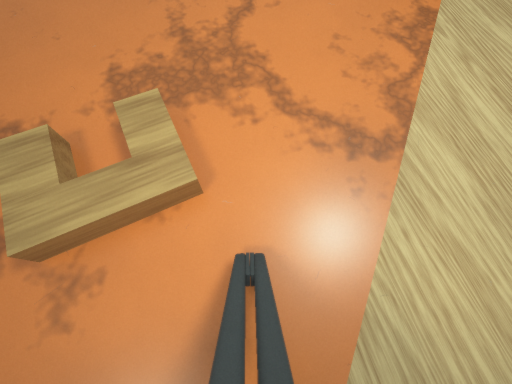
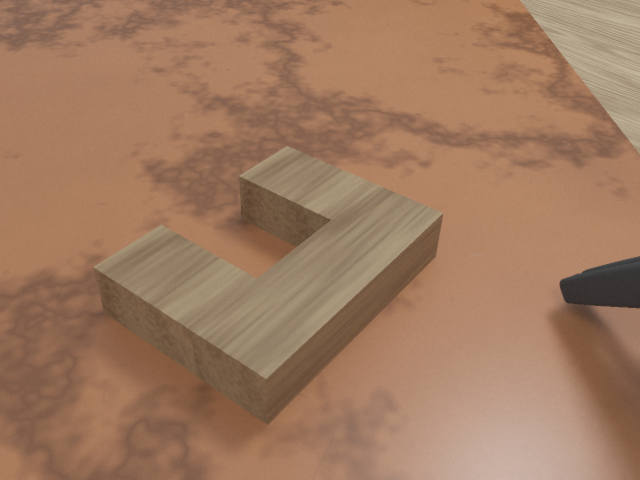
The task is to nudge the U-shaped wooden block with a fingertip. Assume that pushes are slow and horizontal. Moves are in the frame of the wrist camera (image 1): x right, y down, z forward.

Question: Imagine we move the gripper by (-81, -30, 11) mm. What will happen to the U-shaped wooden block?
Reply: It slides, and turns clockwise by about 15° (seen from above).

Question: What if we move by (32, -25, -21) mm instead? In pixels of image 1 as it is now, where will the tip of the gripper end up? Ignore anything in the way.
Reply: (318, 214)

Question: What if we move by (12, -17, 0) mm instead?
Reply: (272, 226)
